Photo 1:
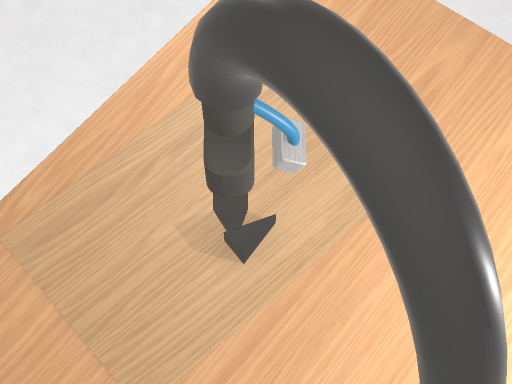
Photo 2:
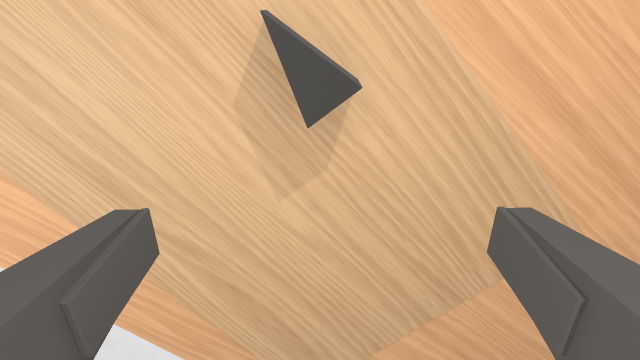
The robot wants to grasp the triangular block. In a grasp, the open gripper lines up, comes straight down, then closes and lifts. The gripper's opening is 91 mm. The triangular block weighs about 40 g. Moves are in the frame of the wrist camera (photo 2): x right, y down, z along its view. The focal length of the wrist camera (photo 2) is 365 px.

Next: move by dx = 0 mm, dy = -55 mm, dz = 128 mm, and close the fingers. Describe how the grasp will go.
The fingers miss it, and close on air.
